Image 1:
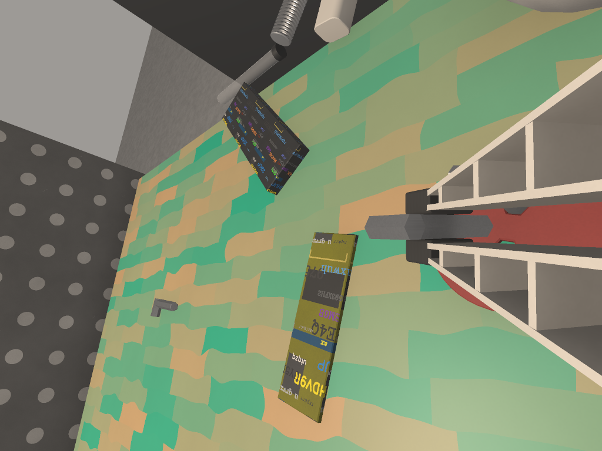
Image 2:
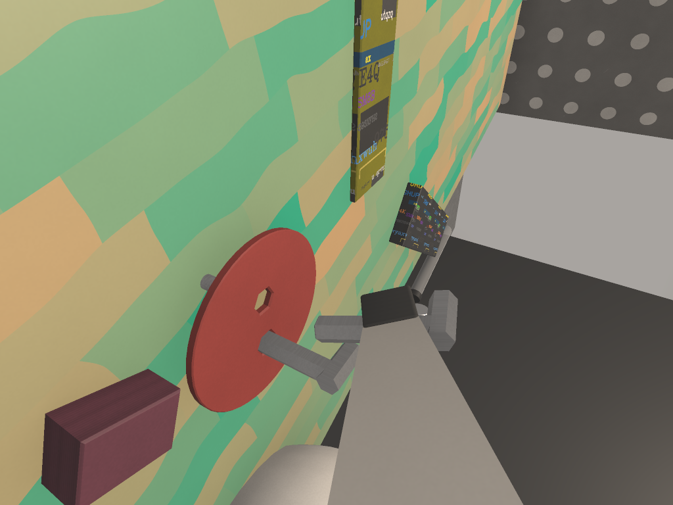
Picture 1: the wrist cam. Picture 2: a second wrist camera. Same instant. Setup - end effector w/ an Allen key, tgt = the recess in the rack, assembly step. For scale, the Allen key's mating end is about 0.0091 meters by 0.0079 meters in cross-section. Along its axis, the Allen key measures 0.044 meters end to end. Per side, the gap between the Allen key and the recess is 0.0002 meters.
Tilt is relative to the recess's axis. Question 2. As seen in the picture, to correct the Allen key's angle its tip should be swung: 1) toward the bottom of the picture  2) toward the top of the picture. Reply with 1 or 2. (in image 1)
1
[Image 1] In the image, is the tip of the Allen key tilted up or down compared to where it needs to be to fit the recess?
up
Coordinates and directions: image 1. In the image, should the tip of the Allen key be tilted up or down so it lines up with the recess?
down
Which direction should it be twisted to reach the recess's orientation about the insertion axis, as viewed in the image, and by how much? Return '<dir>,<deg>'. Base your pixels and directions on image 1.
clockwise,6
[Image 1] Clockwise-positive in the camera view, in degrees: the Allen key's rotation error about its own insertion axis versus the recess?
-6°
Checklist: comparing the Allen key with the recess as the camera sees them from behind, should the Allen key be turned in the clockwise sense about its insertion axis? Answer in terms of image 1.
Yes
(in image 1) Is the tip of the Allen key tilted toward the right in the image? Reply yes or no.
yes
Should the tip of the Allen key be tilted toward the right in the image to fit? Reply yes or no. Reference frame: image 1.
no
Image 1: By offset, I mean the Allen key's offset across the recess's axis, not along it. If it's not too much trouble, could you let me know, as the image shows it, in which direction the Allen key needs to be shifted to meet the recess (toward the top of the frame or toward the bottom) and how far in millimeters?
Toward the bottom of the frame, 4 mm
